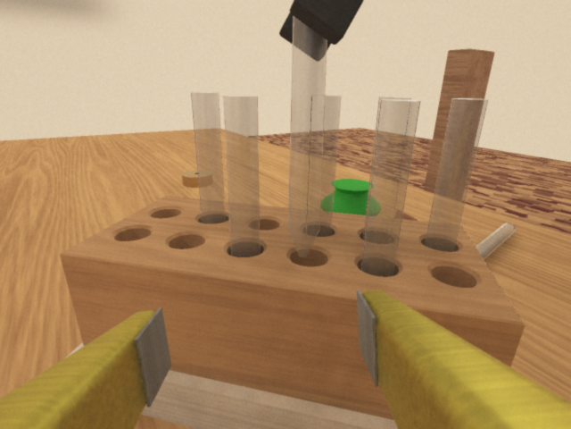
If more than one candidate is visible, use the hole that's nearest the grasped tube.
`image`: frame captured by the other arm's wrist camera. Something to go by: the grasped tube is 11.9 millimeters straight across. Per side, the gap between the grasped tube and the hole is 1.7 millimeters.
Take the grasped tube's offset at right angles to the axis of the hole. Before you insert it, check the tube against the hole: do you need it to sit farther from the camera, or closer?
Farther
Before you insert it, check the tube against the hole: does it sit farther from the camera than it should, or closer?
Closer
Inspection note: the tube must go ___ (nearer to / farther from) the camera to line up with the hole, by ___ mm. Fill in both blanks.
Farther from, 3.9 mm
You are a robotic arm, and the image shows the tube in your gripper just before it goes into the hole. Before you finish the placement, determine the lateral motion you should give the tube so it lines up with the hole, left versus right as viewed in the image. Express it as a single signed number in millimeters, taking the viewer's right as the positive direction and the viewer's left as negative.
+2.3 mm
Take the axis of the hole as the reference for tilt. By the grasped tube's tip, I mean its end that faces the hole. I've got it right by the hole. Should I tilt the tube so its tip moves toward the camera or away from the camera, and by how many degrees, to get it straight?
Tip away from the camera, 12°
